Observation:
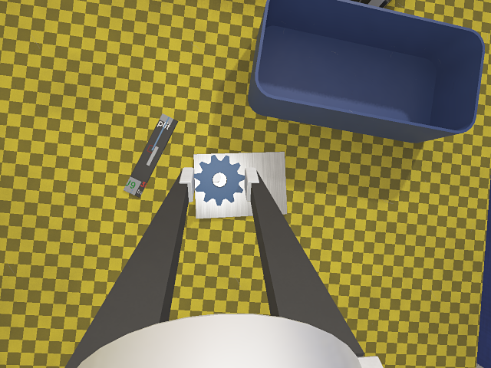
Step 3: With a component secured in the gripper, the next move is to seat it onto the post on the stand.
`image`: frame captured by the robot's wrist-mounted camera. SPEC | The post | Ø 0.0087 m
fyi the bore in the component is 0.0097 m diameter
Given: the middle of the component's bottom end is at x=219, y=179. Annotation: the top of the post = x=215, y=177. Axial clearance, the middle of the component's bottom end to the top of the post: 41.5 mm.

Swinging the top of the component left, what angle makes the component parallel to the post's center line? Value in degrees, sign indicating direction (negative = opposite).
-0.4

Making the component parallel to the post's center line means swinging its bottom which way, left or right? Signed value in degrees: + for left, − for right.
+0.4

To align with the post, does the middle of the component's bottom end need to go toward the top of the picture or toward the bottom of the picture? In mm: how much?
3.5 mm up

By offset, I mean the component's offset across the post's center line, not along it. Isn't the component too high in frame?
No

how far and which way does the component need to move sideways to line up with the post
3.0 mm left

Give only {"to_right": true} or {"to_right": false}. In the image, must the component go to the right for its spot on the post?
{"to_right": false}
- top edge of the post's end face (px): x=215, y=172
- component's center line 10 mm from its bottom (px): x=219, y=180
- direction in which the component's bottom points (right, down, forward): [-0.09, -0.03, 1.00]
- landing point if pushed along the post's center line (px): x=219, y=181
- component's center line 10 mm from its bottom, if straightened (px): x=219, y=179
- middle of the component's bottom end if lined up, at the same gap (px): x=215, y=174
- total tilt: 2.5°
